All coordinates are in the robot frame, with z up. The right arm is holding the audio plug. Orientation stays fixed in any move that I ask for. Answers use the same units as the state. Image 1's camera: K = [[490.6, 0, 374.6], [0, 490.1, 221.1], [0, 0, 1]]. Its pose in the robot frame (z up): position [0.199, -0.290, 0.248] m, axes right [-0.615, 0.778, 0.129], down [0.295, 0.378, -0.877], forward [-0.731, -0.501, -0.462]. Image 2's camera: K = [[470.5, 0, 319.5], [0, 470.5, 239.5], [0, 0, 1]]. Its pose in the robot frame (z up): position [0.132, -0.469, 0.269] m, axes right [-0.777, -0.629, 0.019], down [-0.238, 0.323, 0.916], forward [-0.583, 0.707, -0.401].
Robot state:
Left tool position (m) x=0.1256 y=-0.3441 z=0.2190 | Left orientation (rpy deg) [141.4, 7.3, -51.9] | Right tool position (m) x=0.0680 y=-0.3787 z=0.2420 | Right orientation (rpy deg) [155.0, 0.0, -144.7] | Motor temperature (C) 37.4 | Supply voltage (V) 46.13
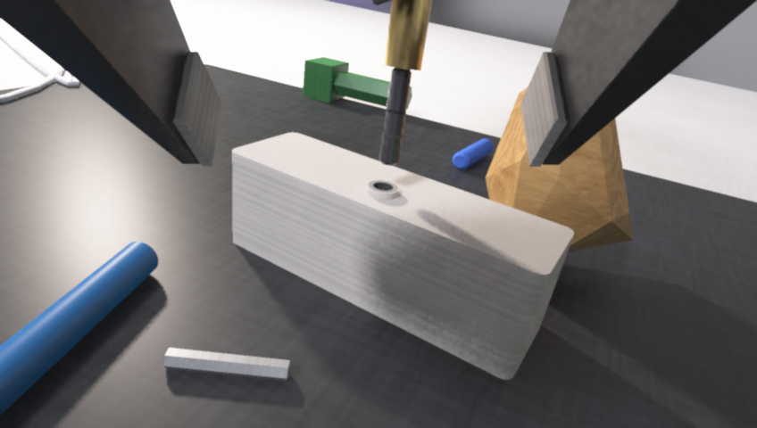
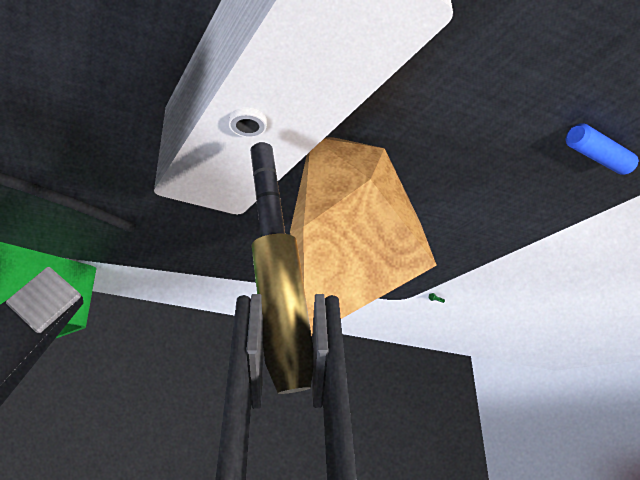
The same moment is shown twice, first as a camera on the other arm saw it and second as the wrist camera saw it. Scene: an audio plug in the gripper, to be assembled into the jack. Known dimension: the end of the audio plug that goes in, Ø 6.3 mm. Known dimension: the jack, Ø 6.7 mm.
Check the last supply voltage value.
46.13 V

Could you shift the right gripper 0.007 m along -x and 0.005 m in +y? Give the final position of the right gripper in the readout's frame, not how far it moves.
x=0.0610 y=-0.3737 z=0.2420
